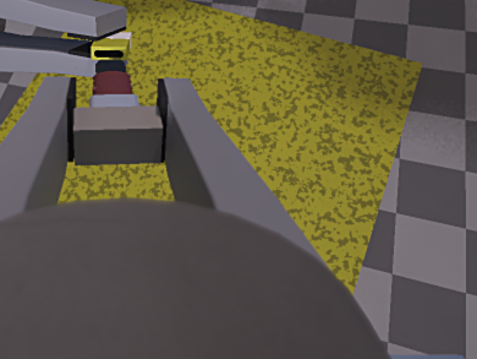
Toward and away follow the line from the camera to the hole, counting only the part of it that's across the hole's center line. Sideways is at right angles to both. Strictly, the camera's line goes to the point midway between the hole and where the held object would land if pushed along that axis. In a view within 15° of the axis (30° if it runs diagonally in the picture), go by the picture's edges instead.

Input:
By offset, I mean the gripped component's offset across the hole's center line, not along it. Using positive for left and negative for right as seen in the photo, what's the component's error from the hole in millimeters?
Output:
-2 mm
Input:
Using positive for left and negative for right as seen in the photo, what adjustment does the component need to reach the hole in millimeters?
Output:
+2 mm
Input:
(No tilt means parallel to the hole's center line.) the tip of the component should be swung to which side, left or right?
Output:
right
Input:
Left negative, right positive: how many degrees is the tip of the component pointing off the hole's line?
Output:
-13°
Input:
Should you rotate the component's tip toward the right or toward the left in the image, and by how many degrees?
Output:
Toward the right, 13°
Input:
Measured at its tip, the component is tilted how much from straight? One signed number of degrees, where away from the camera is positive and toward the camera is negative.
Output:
-6°
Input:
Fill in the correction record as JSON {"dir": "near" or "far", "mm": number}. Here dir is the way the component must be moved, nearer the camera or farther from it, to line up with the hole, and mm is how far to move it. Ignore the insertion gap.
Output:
{"dir": "far", "mm": 1}
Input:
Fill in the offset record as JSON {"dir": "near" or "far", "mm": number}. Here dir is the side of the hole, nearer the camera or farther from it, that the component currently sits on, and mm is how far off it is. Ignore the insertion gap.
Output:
{"dir": "near", "mm": 1}
